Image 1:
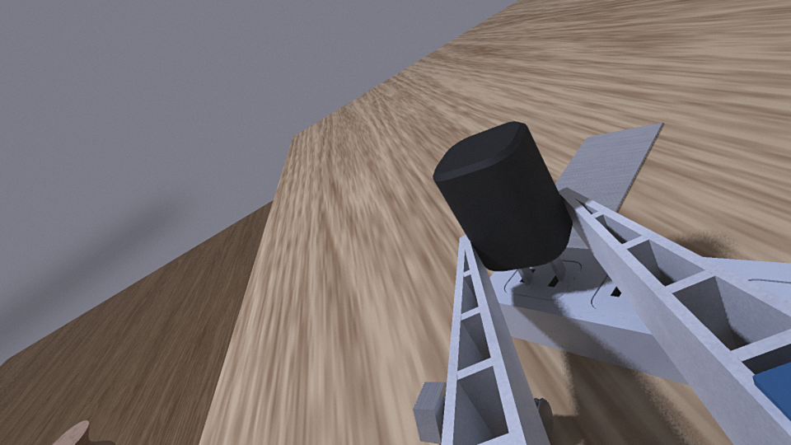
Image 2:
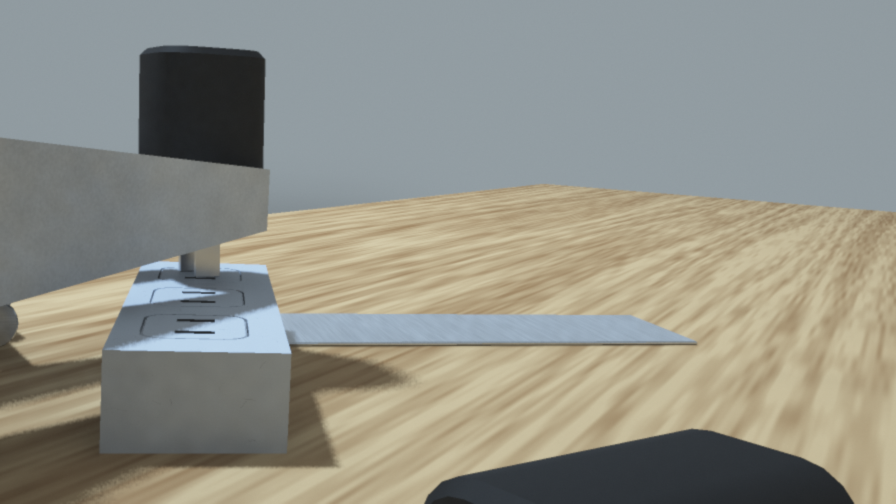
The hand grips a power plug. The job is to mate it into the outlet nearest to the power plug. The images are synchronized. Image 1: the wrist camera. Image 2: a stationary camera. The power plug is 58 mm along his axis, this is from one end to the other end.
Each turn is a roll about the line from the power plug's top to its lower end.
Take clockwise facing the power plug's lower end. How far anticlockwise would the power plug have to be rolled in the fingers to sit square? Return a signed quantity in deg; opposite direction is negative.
-28
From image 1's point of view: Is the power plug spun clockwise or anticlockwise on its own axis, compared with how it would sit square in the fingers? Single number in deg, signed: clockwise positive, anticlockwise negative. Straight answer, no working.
28
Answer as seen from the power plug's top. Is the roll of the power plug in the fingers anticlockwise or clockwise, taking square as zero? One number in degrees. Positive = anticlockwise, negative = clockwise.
-28
